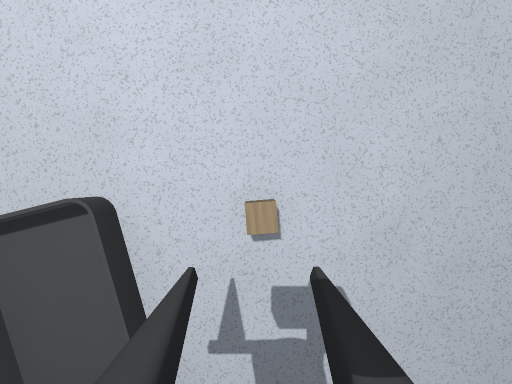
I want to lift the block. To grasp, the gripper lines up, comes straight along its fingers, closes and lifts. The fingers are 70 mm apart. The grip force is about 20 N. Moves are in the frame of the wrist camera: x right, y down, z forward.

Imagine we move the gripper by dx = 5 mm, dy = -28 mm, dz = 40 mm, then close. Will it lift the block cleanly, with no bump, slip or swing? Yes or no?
No
